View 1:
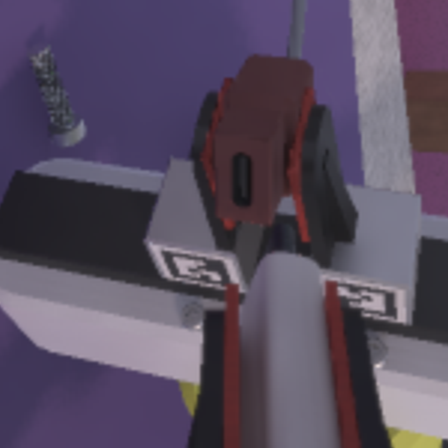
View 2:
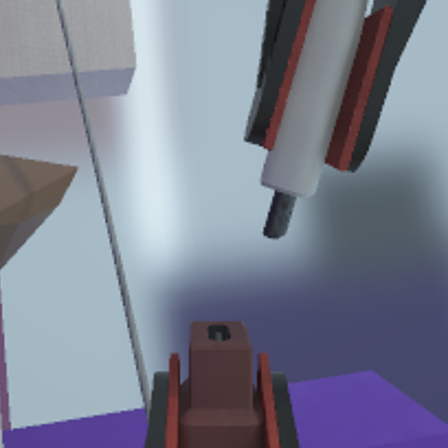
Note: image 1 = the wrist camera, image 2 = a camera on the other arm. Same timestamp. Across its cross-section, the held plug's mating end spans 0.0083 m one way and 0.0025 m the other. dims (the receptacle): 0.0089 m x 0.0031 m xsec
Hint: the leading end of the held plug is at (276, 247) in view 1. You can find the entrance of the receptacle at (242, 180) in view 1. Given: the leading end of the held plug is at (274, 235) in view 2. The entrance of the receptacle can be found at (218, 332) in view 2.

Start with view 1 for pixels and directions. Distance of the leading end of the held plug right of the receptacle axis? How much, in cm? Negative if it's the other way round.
0.75
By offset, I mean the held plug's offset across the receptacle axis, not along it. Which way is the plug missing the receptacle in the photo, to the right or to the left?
It's missing it to the right.
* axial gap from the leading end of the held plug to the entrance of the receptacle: 1.39 cm
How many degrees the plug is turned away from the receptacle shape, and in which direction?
18° clockwise
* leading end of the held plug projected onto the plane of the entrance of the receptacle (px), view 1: (299, 184)
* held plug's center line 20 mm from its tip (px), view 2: (311, 105)
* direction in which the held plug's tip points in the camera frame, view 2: [-0.28, 0.96, 0.01]
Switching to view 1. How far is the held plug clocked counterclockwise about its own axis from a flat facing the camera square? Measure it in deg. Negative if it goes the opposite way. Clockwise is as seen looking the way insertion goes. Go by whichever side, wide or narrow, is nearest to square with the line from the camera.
-20
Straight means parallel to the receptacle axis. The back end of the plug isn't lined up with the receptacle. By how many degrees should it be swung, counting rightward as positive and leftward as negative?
-17°
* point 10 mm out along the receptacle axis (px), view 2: (218, 262)
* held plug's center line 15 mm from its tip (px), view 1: (282, 349)
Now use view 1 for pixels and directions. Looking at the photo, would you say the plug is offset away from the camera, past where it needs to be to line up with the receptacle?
No
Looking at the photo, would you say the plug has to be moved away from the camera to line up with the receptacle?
Yes
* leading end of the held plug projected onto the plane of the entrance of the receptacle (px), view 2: (275, 330)
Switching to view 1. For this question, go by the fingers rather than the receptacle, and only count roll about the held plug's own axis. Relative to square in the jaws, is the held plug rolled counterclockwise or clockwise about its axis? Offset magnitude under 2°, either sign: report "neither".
clockwise
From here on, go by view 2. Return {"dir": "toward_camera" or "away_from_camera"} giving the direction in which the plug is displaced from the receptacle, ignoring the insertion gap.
{"dir": "away_from_camera"}
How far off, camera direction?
1.5 mm too far from the camera.
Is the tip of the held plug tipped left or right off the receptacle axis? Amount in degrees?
16° left
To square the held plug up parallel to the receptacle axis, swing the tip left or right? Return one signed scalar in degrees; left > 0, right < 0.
-16
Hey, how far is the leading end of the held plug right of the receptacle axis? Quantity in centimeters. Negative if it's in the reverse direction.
0.82
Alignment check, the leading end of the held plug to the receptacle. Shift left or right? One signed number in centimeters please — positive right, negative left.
-0.82
